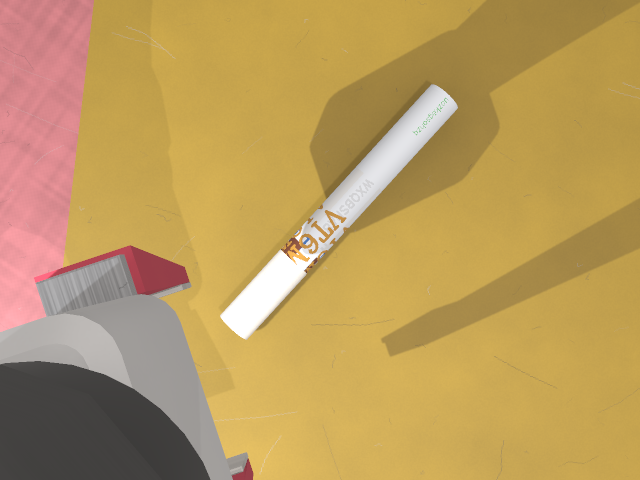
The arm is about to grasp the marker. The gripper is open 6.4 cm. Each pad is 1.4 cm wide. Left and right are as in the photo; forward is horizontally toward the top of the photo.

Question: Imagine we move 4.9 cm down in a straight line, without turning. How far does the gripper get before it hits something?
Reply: All the way
